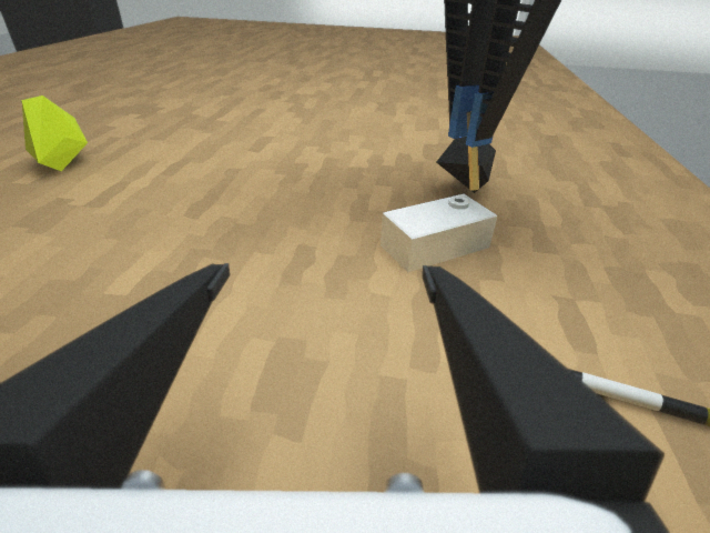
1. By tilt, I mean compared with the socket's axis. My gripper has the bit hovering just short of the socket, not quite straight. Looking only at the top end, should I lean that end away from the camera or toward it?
Toward the camera.
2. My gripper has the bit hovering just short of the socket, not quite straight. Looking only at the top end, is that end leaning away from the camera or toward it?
Away from the camera.
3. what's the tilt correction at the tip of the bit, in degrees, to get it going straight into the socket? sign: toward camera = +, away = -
-17°
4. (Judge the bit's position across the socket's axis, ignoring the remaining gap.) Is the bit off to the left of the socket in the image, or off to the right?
It's off to the right.
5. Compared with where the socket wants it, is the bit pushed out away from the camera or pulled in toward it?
Pushed out
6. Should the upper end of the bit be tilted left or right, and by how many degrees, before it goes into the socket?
Right, 14 degrees
